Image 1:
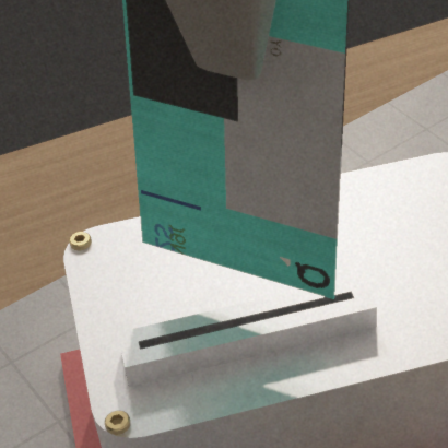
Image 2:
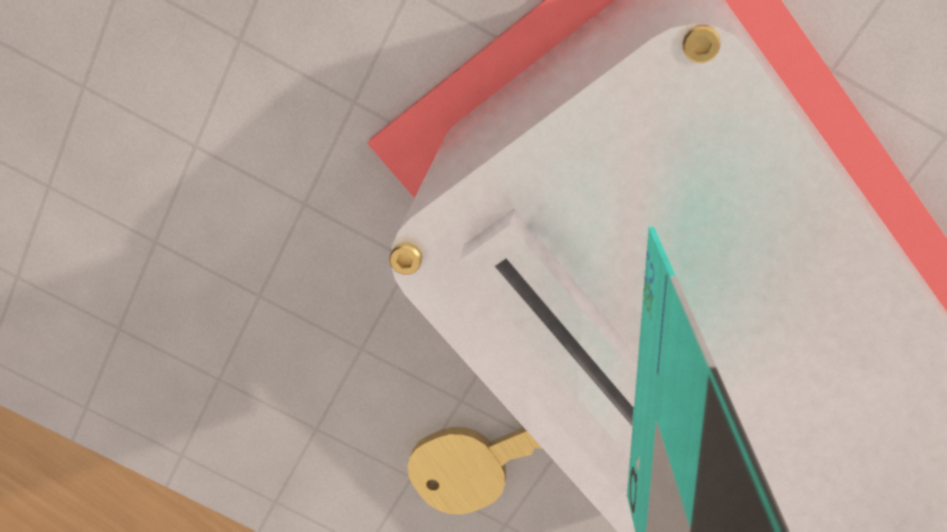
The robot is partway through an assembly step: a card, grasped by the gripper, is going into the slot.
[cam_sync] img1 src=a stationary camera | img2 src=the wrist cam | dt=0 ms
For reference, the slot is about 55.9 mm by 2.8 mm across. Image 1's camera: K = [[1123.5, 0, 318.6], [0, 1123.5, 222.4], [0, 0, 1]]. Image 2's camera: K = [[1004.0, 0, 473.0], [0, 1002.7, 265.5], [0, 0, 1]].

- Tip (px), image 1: (235, 269)
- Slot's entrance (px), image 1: (248, 319)
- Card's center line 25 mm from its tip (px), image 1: (234, 188)
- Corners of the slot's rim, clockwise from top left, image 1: (137, 341), (351, 290), (354, 298), (139, 349)
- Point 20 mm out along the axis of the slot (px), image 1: (242, 264)
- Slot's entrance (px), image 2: (594, 372)
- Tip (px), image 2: (639, 369)
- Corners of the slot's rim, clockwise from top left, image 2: (494, 266), (506, 257), (688, 471), (676, 478)
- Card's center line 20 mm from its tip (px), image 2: (659, 435)
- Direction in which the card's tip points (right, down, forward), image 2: [-0.01, -0.42, 0.91]
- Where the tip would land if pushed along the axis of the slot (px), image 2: (638, 345)
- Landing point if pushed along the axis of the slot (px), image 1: (238, 292)
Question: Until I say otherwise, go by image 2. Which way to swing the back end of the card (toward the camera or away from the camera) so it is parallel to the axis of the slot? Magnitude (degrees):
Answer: 1° toward
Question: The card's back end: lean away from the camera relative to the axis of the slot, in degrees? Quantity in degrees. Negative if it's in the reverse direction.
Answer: 1
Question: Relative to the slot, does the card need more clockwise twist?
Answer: No.
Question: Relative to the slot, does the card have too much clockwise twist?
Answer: Yes.
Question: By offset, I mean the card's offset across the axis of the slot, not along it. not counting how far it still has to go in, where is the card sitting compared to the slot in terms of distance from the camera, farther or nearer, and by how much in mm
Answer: nearer, 6 mm
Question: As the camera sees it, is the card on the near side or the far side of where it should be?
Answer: the near side
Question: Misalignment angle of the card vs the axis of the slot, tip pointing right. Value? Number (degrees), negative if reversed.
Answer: -8
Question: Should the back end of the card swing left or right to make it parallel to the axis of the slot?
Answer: Left
